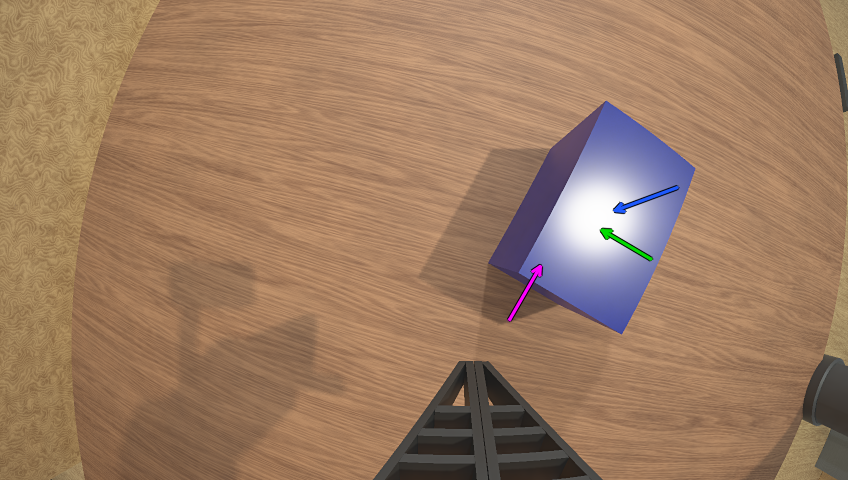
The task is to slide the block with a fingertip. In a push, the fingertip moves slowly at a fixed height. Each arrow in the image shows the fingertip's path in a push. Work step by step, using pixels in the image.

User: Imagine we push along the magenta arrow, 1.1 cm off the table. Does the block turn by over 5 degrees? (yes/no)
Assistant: Center of mass: (582, 221)
Path: (509, 319) to (540, 266)
Looking along the push, its line passes 0.1 cm right of the center of mass.
That leaves almost no lever to turn it.
Answer: no
